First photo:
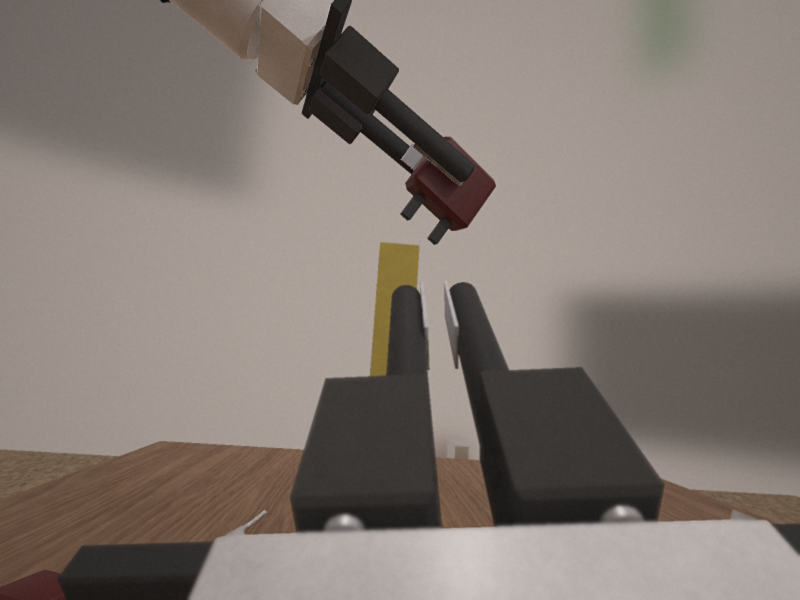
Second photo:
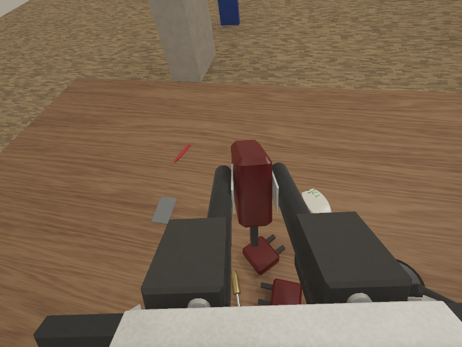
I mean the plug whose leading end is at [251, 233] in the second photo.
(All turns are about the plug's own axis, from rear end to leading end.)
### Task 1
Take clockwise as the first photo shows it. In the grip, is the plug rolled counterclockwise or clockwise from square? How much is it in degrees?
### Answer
clockwise, 4.4°
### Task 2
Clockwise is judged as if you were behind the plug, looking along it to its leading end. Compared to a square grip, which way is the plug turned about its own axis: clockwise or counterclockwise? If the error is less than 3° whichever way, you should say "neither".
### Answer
counterclockwise
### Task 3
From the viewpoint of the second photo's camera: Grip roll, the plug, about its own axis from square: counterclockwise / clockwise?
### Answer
counterclockwise
